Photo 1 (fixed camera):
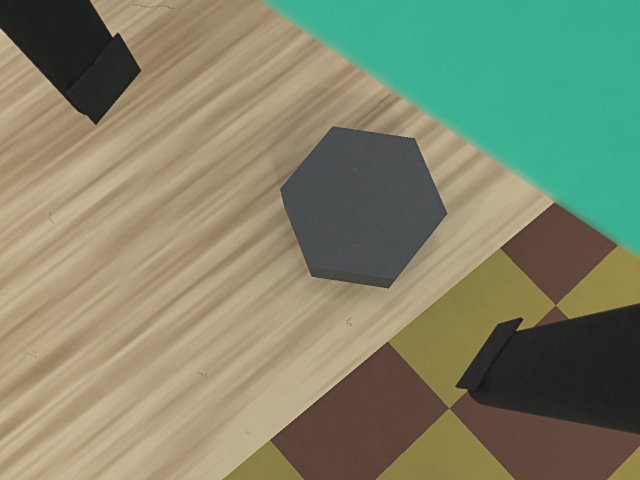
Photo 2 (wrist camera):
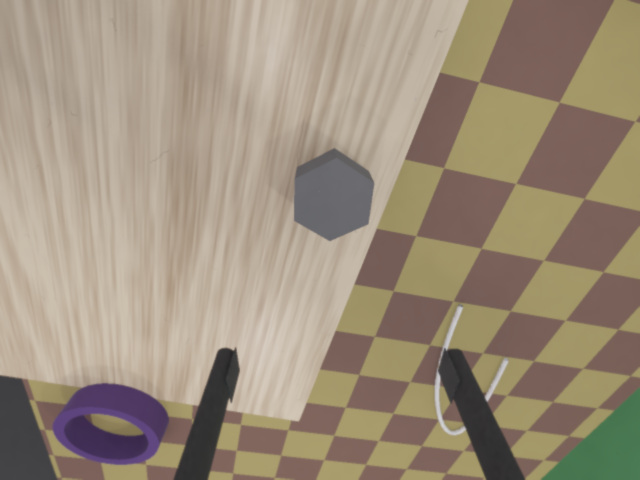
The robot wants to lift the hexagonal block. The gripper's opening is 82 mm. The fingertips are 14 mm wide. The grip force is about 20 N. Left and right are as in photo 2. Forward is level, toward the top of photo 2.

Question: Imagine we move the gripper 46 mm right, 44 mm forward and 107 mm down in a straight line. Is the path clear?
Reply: No
